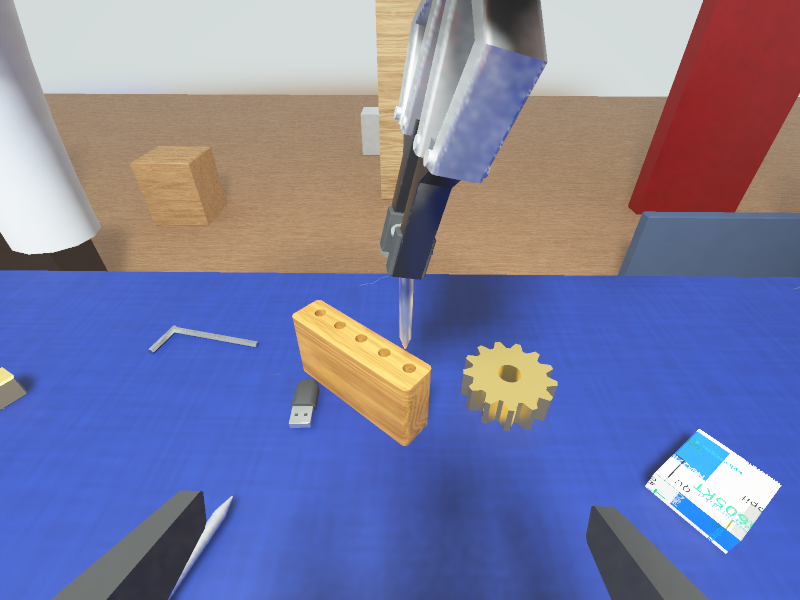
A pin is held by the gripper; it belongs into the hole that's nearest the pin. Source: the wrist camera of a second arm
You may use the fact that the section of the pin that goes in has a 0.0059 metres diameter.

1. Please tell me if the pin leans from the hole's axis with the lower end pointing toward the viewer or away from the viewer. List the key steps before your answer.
If it were straight, the pin would be seen about 46° from end-on
It's seen about 43° from end-on
Its back end leans 46 - 43 = 3° toward the viewer, so its lower end points away from the viewer
=> away
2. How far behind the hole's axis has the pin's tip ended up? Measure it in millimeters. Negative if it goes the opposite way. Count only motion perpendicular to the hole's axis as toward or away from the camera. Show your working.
Lower end at (405, 348), hole at (409, 368)
Gap along the axis ≈ 14.2 mm
Pushed straight in, it lands at (405, 368)
Its miss has a component of 0.7 px toward the viewer
Scale that way ≈ 1.45 px/mm
Offset = 0.7 / 1.45 = 0.5 mm
=> -0.5
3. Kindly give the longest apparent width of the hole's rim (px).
13 px
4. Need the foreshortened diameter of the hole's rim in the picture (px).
10 px
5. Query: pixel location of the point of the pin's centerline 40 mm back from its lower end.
(406, 283)
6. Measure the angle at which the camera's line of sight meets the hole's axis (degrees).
43°
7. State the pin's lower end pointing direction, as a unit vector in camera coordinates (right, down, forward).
[-0.01, 0.76, 0.65]
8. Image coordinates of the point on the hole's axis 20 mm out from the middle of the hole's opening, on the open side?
(409, 339)
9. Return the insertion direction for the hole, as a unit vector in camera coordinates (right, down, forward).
[0.00, 0.79, 0.61]
